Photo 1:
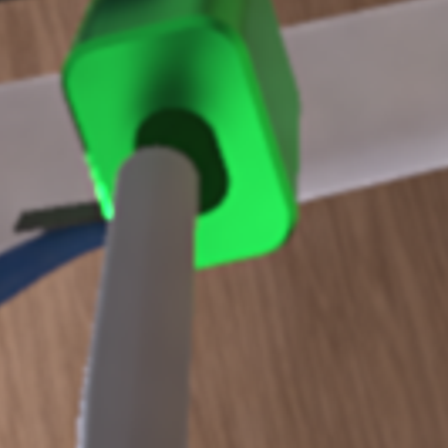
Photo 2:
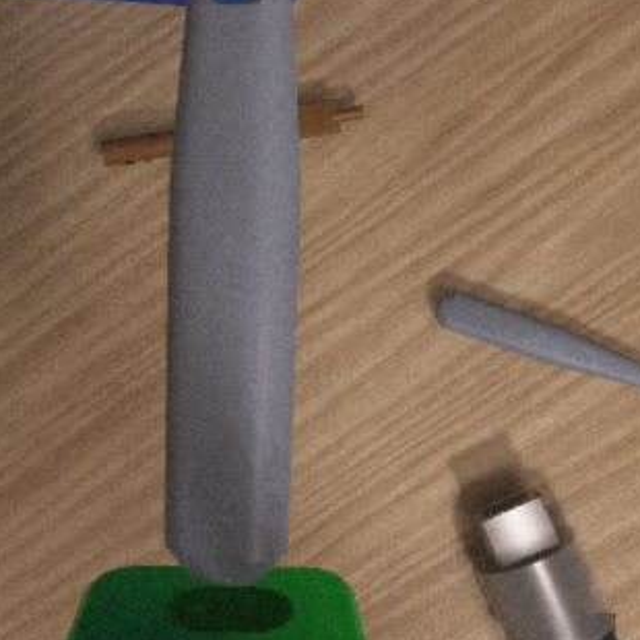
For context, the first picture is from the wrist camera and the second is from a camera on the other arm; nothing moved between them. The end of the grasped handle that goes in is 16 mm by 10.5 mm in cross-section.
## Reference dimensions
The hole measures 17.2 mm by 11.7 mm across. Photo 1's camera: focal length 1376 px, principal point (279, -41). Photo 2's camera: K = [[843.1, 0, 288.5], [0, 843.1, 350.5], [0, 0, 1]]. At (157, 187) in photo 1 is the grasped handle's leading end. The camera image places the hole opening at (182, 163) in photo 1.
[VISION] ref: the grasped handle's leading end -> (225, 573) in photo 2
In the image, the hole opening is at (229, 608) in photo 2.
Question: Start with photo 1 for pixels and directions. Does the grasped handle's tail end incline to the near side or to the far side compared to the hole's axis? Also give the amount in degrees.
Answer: Near side, 1°

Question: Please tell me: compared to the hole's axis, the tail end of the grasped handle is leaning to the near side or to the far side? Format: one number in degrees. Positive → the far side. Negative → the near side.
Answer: -1

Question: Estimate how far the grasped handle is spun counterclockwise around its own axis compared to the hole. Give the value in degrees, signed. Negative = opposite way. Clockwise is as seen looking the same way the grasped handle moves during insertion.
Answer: -19

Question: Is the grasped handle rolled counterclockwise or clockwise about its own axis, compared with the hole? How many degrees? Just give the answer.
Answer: Clockwise, 19°

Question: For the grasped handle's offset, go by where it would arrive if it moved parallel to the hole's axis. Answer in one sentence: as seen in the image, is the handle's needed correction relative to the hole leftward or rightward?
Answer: Its needed correction is rightward.

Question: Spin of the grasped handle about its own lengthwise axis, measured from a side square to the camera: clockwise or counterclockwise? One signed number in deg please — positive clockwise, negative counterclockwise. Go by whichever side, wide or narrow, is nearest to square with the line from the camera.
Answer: -3

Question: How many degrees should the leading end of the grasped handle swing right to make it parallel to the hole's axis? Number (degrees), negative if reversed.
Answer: 4

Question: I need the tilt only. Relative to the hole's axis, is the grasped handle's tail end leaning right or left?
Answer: Right
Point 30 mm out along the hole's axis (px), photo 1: (157, 291)
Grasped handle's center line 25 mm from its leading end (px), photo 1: (147, 296)
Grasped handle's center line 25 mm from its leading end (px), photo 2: (229, 381)
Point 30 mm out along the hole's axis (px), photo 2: (233, 389)
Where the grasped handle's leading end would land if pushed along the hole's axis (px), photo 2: (224, 618)
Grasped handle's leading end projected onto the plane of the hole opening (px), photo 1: (162, 163)

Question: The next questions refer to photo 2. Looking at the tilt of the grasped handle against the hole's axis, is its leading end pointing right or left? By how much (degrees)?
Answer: 0°
